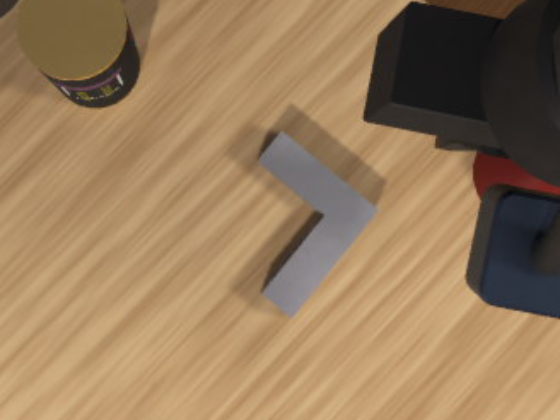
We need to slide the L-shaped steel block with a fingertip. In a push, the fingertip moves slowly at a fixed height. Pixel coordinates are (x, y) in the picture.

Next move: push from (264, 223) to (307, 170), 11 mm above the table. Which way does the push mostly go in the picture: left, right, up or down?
up

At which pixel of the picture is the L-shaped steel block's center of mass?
(312, 221)

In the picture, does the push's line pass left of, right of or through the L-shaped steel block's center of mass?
Left of it

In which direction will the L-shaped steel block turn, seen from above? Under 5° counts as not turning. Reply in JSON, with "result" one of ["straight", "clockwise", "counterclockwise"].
{"result": "clockwise"}
